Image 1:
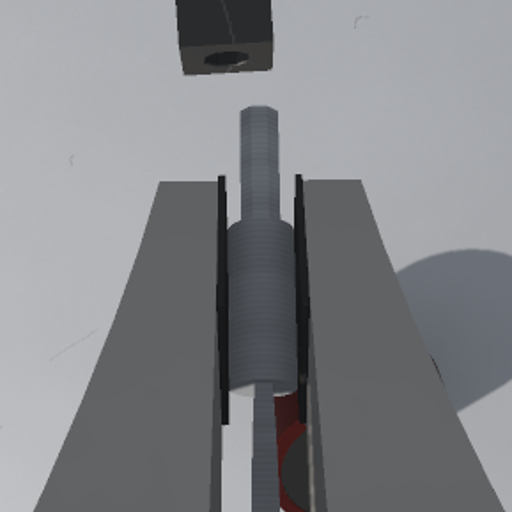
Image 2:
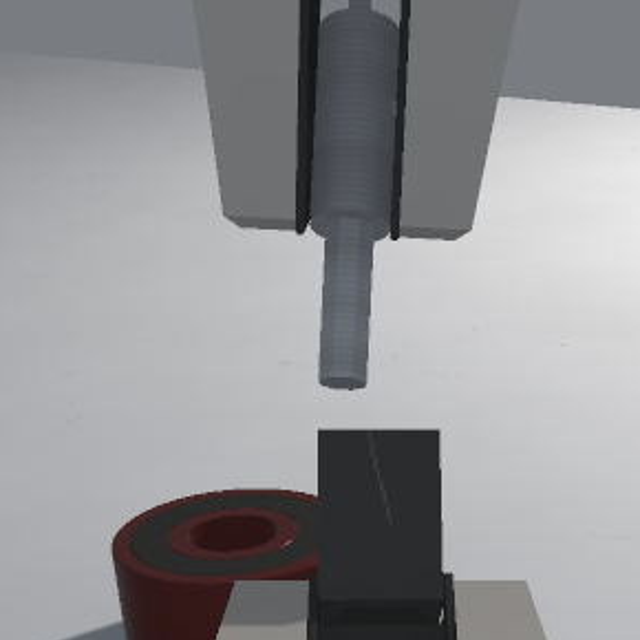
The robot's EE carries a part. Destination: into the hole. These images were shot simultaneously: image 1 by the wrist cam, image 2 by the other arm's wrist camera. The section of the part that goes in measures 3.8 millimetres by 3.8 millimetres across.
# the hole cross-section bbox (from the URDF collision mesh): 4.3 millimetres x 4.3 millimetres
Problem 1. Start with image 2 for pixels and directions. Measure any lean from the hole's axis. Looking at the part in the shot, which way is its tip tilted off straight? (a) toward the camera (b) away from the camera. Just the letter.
b
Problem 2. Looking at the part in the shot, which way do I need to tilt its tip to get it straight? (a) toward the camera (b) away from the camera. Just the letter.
a
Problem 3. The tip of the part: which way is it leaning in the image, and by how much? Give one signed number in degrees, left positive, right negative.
3°
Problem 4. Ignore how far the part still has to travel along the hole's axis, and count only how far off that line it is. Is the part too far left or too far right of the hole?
left
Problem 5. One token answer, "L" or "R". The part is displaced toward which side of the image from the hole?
L
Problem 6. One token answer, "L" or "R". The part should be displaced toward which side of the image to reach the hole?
R
